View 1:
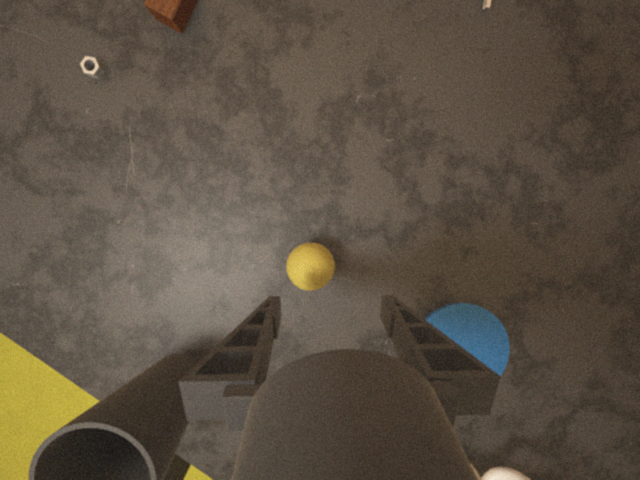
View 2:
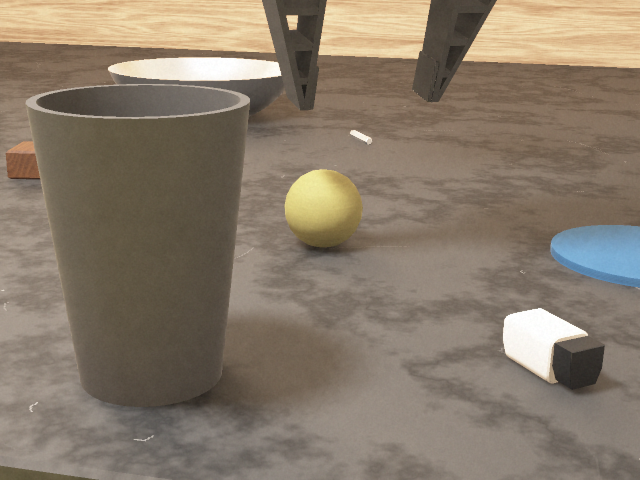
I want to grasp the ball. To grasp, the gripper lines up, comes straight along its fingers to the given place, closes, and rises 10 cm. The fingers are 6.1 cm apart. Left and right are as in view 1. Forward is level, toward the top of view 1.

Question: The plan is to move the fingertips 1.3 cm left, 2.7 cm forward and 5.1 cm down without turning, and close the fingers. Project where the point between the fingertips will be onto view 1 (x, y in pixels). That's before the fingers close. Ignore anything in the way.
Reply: (311, 251)

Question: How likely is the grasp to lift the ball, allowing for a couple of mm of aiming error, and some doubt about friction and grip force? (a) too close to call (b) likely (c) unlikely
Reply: a
